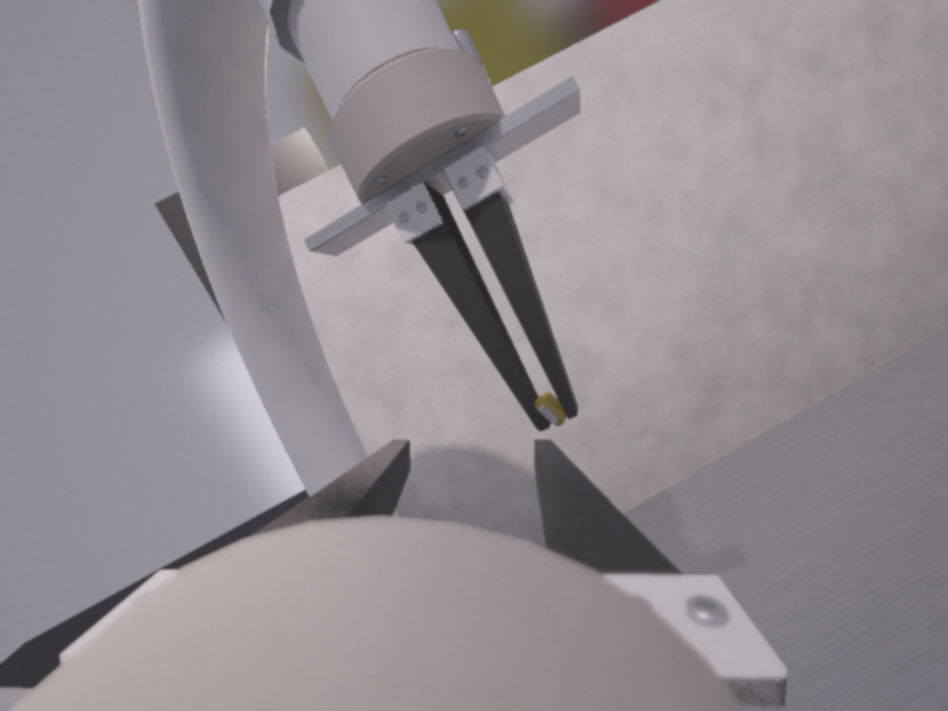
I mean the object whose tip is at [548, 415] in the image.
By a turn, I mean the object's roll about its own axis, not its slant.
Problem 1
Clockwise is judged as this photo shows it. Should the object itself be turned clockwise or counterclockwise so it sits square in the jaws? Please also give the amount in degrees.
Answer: 22° clockwise
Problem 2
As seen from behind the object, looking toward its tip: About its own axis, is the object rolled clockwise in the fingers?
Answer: yes
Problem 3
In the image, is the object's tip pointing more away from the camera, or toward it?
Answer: toward
